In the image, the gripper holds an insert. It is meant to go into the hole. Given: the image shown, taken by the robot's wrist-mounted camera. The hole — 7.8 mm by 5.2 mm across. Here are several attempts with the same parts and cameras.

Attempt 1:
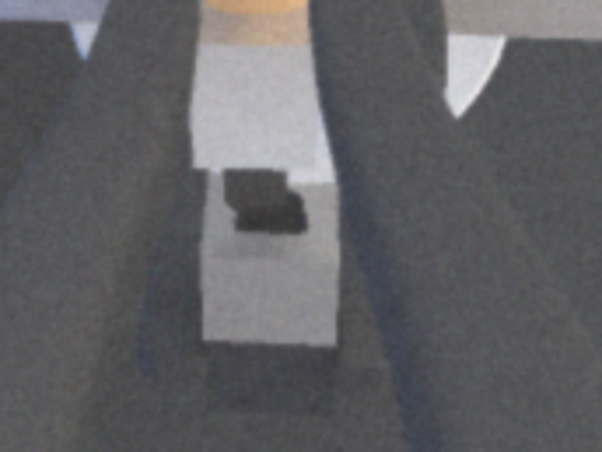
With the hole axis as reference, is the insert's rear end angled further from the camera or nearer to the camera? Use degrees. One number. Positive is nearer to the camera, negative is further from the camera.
0
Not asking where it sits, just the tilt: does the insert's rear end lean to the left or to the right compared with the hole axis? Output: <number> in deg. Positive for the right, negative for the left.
0
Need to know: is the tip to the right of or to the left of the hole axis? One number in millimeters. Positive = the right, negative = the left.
-2
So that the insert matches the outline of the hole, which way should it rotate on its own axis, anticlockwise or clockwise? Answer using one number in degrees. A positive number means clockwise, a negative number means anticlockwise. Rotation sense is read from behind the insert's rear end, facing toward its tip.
2
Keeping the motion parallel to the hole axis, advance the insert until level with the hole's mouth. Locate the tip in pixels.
(255, 209)

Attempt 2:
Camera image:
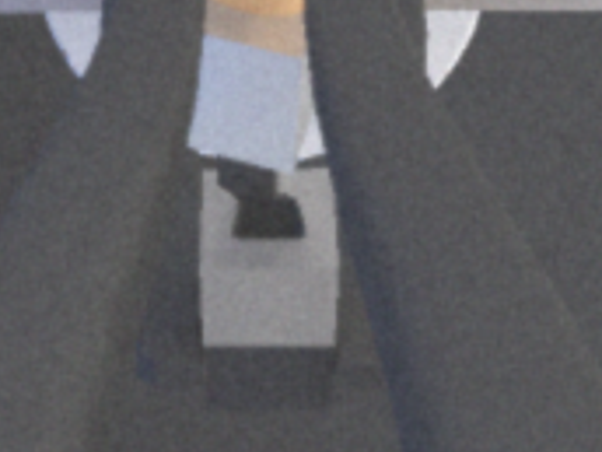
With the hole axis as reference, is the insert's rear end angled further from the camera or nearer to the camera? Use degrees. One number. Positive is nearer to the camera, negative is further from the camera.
0
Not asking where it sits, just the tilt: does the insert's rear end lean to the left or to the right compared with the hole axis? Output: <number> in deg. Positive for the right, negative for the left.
1
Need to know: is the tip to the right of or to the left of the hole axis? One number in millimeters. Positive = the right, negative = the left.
-2
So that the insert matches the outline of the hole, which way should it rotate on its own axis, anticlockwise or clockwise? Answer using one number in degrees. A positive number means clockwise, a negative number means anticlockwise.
-17
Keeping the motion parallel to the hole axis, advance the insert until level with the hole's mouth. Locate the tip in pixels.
(251, 197)

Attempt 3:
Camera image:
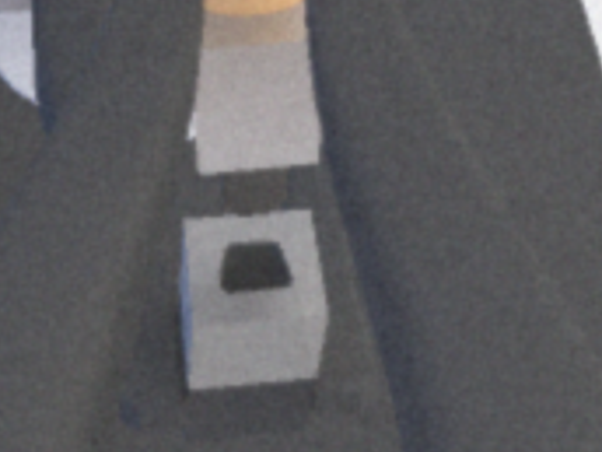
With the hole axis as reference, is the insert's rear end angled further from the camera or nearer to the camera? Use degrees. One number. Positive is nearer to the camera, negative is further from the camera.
-7
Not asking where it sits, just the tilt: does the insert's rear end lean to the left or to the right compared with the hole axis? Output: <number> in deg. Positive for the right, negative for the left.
-5
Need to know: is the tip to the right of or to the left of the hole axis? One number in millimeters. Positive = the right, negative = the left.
-1
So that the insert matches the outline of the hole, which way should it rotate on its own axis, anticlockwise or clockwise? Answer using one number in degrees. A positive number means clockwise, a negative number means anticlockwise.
-1
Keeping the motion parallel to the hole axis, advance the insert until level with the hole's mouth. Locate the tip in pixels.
(249, 238)

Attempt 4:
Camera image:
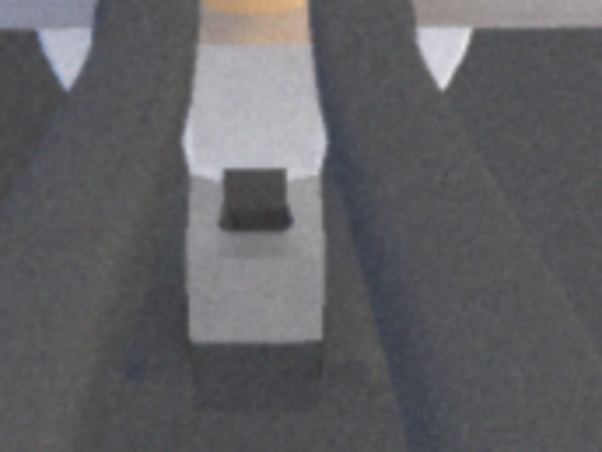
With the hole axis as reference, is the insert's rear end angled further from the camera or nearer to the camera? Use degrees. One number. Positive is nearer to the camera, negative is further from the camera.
0
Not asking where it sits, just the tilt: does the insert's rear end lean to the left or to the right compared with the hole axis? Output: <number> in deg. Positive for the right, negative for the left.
0
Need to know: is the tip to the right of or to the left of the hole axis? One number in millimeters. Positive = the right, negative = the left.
0
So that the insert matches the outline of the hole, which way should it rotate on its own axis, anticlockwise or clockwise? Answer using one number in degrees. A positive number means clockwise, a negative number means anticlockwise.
0
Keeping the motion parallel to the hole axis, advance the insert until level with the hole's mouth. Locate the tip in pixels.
(255, 209)

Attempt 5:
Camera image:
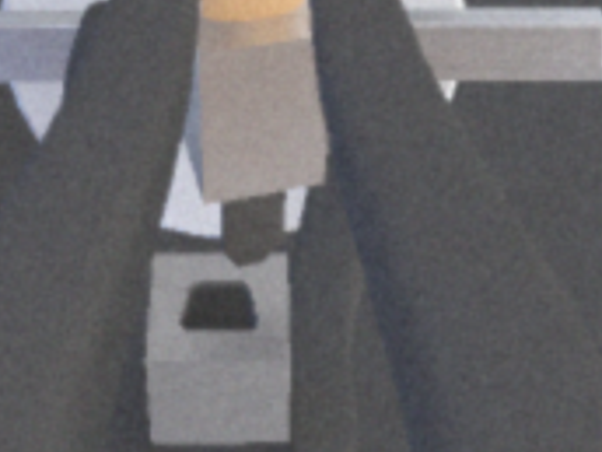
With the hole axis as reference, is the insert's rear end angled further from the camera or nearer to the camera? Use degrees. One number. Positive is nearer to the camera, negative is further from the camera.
-10
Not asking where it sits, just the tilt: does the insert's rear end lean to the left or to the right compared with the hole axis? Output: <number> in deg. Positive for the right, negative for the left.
1
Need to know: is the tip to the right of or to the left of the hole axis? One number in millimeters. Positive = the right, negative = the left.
3
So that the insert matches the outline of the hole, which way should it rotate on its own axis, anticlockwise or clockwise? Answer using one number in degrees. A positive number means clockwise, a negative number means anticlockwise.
15
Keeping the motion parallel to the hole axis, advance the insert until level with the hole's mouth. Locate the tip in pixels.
(248, 289)

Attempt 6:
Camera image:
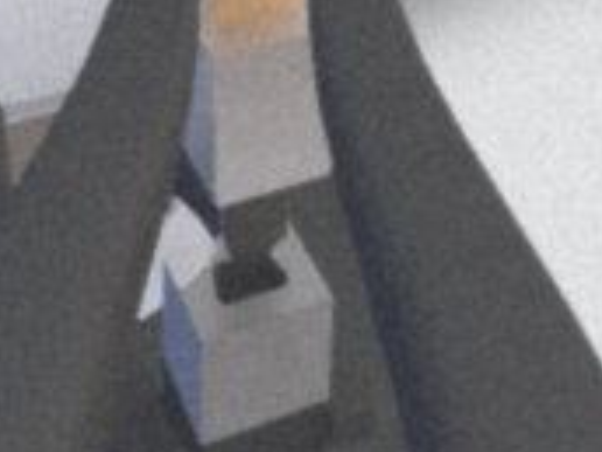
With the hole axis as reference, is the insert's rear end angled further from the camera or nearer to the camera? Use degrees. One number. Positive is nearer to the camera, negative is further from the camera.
0
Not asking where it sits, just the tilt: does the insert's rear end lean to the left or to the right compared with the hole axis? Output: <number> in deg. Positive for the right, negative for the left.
0
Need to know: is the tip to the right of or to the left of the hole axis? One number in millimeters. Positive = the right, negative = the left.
0
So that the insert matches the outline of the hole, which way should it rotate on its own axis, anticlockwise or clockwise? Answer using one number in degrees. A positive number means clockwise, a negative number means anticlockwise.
0
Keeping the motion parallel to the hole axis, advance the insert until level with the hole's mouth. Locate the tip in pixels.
(249, 275)

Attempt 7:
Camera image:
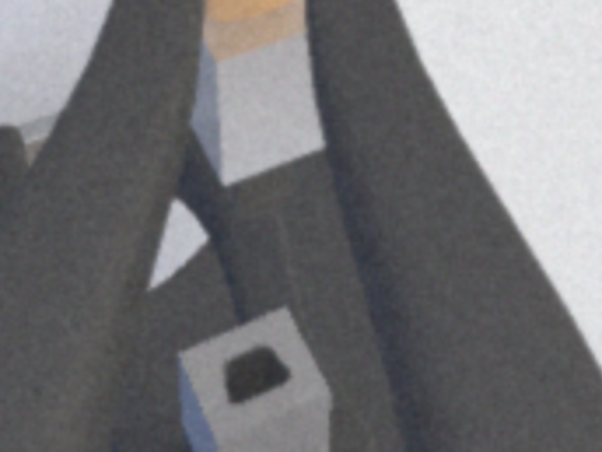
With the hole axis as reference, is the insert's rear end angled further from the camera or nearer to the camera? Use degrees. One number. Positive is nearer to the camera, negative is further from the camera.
0
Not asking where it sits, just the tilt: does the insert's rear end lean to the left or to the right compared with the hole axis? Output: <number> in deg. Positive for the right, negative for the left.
0
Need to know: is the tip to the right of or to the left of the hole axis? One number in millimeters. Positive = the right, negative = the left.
0
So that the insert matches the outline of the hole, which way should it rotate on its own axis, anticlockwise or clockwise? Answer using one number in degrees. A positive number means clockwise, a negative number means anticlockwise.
0
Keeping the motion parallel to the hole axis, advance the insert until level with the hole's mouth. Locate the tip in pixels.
(256, 372)

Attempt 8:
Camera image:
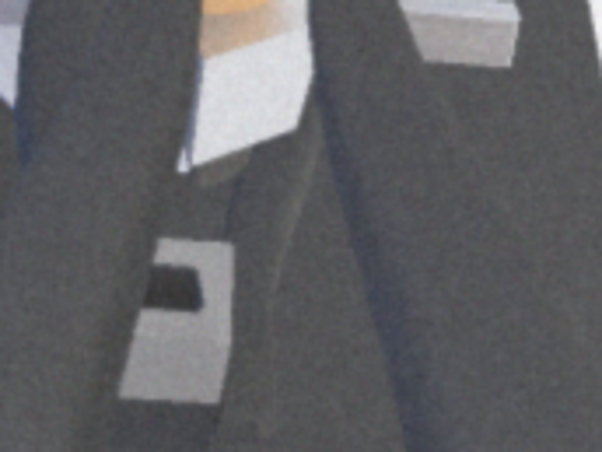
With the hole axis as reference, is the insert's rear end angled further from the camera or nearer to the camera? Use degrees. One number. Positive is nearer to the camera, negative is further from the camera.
0
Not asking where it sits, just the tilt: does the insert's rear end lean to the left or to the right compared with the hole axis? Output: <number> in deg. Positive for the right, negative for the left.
0
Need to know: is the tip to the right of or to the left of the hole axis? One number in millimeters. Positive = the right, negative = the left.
2
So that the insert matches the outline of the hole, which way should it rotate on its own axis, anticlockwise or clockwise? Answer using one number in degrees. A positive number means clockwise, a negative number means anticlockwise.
27
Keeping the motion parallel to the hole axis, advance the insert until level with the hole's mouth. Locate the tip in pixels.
(194, 269)
